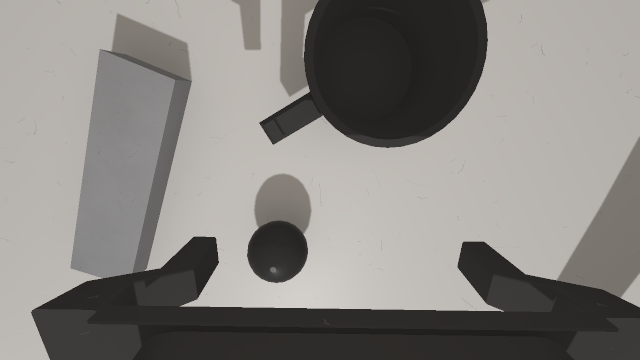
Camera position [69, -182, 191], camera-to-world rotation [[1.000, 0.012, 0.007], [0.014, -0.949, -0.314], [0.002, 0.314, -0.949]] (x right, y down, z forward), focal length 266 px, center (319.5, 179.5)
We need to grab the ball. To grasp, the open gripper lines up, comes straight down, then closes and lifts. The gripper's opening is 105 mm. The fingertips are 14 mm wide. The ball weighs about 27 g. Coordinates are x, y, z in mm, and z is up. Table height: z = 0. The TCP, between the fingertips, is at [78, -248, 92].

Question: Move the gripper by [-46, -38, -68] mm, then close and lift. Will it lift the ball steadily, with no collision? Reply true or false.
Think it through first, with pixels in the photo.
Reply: Open fingertips: [193, 242] and [340, 245]
Their height above the table: 24 mm
Way in: clear.
The fingers overlap it by 20 mm from their tips.
Width at the pads: 42 mm
Once gripped, the pads press on it about 15° from head-on.
Weight: about 27 g
Center of mass: [278, 250], 7 mm horizontally from the middle of where it's gripped
The pads can hold that.
Answer: true
